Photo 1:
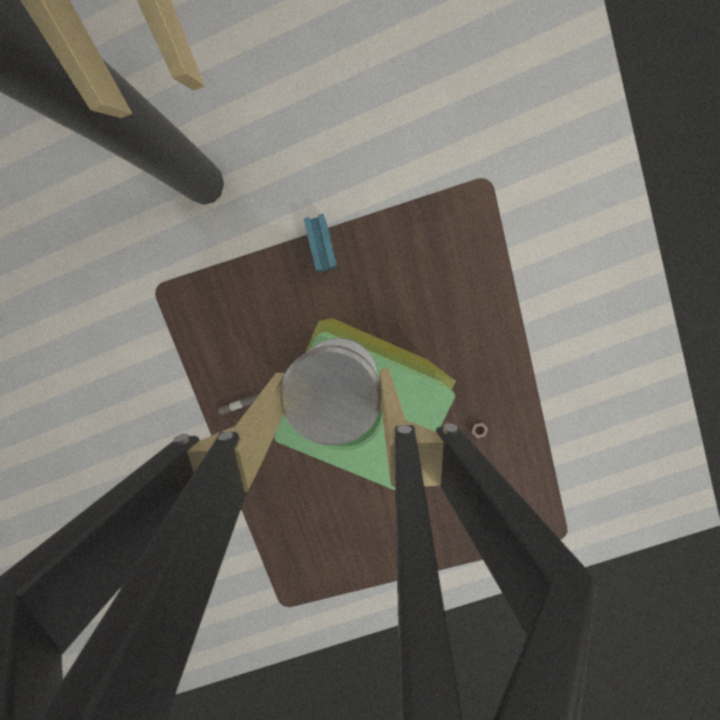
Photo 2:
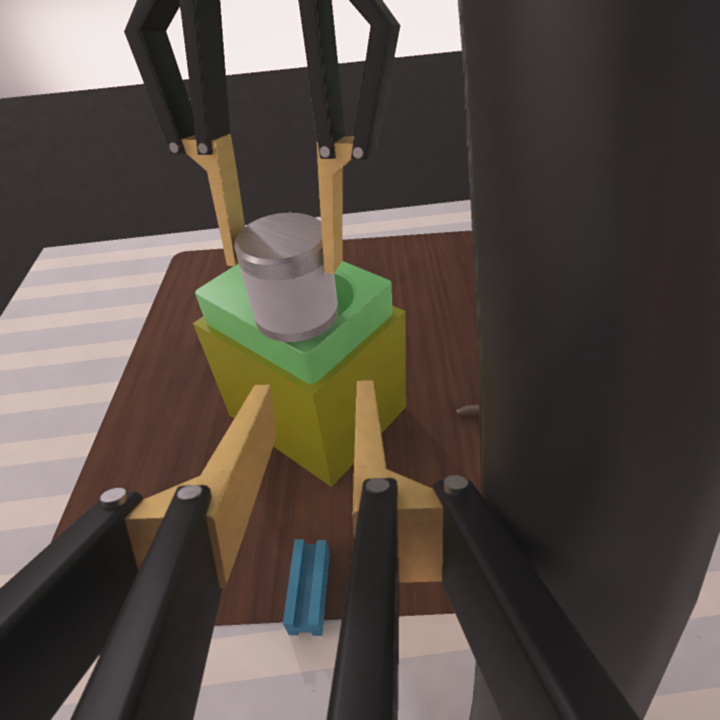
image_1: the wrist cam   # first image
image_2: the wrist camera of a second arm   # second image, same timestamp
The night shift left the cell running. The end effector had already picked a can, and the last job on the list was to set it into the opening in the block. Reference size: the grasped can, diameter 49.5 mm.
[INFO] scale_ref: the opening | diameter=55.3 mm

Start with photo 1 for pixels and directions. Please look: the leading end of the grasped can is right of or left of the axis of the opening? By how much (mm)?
8.4 mm left

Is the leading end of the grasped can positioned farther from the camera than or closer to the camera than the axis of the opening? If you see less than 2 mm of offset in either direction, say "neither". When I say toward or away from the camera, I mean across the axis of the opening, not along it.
closer

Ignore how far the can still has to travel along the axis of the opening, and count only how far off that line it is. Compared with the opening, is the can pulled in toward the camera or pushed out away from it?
Pulled in
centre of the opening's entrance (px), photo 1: (342, 410)
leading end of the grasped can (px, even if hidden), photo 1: (339, 374)
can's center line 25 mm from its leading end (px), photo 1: (336, 383)
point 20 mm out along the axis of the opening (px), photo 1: (339, 421)
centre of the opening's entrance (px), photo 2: (310, 294)
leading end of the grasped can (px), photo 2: (297, 316)
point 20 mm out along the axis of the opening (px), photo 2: (306, 267)
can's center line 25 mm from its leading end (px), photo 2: (290, 282)
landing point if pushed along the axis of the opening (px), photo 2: (298, 320)
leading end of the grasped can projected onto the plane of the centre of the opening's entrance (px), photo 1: (340, 373)

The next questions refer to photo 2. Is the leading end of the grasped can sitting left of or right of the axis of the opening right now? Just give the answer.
left

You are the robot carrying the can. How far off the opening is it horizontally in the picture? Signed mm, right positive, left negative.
-10.4 mm
